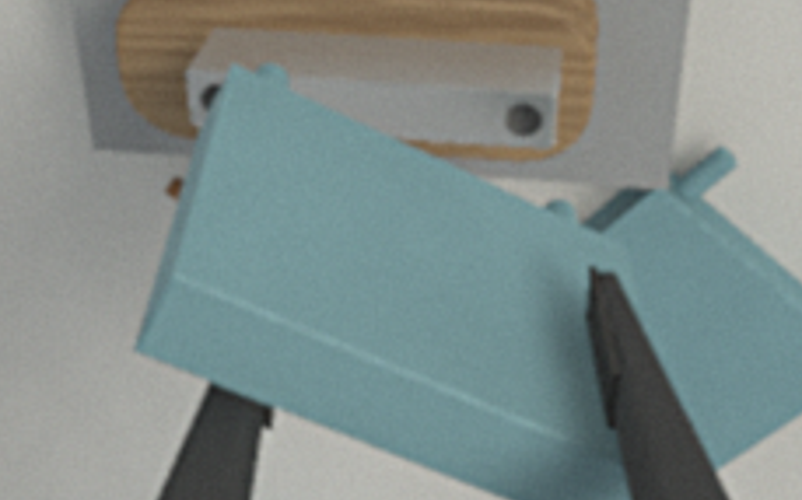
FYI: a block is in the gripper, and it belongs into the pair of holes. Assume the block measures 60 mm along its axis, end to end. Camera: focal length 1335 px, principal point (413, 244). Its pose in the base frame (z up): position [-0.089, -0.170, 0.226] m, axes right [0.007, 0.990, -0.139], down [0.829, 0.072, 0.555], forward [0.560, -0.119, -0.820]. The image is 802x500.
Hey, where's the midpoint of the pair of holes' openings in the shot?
(368, 110)

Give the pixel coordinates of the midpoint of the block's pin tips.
(418, 147)

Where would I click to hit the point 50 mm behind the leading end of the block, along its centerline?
(420, 362)

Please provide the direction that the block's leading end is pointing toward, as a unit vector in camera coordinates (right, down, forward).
[0.00, -0.52, 0.85]

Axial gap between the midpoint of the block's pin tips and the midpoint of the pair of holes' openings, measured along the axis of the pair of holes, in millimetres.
9.1 mm

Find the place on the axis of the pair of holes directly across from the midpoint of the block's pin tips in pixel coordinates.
(357, 141)

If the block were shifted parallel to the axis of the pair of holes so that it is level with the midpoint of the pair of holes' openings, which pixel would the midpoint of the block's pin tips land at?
(427, 116)

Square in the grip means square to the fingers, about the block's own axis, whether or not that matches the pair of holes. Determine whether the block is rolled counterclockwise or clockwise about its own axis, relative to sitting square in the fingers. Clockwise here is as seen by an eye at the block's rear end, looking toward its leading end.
Clockwise

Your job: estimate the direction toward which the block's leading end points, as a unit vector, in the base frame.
[0.04, -0.14, -0.99]

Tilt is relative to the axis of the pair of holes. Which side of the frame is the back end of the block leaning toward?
Right

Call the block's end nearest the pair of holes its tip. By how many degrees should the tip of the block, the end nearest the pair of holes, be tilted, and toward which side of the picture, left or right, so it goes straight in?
7° to the right

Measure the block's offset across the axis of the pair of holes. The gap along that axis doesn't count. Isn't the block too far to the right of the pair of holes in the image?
Yes

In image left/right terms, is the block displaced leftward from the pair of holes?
No

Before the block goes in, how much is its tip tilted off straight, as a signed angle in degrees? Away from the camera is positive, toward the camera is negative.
+5°

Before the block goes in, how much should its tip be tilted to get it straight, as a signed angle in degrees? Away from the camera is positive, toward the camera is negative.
-5°

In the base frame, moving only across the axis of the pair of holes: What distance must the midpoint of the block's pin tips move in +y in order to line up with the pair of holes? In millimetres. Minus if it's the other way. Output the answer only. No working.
-8.5

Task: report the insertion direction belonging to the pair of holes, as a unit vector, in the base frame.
[0.00, 0.00, -1.00]

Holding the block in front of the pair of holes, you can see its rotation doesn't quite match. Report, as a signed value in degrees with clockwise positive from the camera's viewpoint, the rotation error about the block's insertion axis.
+28 degrees

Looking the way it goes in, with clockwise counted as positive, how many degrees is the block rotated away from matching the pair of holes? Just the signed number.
+28
